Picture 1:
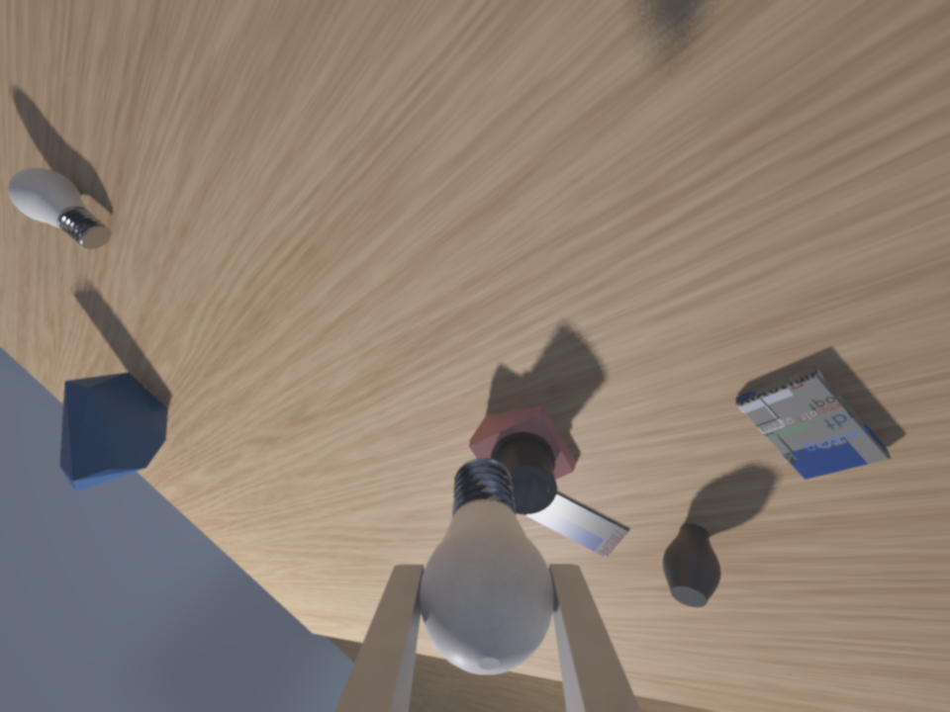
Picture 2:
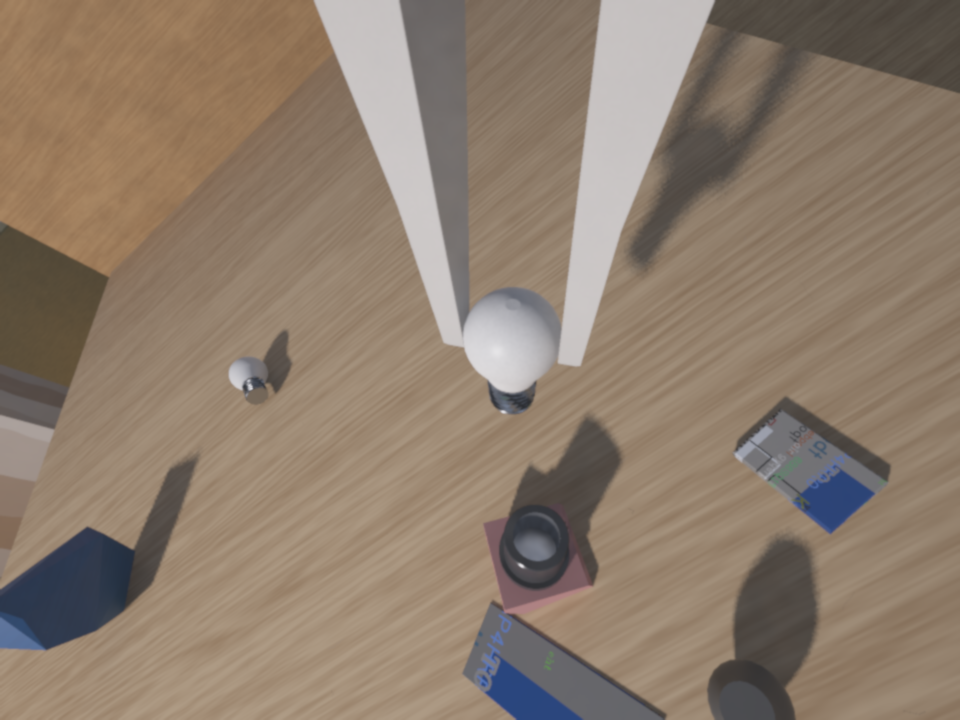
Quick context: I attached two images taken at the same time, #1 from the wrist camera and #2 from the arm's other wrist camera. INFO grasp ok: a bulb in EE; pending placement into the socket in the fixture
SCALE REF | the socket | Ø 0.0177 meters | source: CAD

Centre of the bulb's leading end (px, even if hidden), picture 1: (482,478)
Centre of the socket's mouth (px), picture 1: (526,491)
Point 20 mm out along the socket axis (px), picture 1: (532,527)
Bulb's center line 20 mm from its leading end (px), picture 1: (484,535)
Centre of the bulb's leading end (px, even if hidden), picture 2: (511,394)
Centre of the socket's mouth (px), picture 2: (536,535)
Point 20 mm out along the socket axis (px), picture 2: (539,516)
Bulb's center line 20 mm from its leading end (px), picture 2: (512,365)
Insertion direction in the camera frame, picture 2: [0.04, 0.63, 0.78]
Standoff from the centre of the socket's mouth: 3.78 cm
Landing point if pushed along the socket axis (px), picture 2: (510,445)
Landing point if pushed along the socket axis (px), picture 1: (482,415)
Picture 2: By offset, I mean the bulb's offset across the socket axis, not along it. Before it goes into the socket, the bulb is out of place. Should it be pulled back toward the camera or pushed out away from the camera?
Pulled back
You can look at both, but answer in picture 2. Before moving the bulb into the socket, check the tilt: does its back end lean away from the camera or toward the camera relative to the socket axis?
Toward
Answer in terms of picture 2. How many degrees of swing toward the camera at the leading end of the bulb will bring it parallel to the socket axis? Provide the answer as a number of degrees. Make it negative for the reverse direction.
5.7
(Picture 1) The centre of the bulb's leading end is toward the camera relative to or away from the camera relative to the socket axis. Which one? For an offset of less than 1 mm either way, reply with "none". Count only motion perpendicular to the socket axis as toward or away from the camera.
Toward
